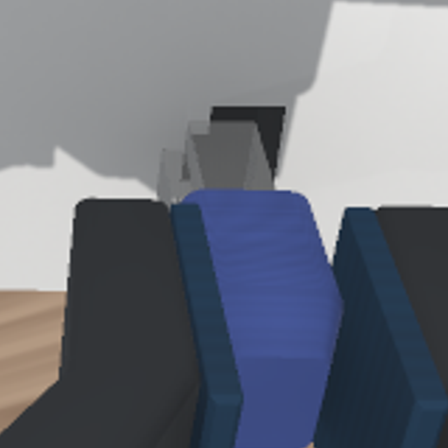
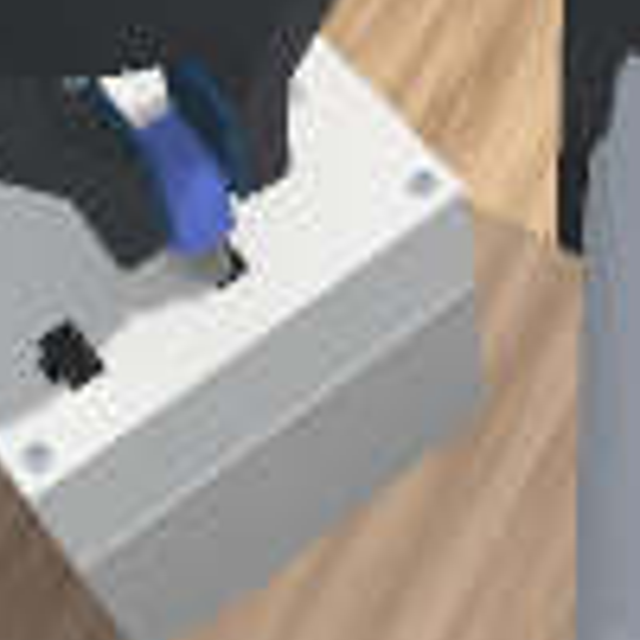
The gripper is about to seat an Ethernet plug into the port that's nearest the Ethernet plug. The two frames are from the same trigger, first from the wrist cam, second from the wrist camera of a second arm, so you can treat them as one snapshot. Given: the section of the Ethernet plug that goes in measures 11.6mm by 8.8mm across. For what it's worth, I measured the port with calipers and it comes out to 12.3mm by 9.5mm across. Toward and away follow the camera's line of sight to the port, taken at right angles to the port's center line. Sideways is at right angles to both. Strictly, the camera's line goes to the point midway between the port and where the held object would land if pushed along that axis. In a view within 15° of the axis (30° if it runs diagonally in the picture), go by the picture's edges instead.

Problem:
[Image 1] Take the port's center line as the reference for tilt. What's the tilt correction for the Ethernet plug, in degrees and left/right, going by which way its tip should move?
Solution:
3° right

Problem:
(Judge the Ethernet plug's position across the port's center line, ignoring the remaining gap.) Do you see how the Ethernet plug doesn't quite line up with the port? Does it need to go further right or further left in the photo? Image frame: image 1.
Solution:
It needs to go further right.

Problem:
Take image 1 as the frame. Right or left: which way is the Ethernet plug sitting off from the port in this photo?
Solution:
left

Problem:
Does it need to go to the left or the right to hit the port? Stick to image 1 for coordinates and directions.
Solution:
right
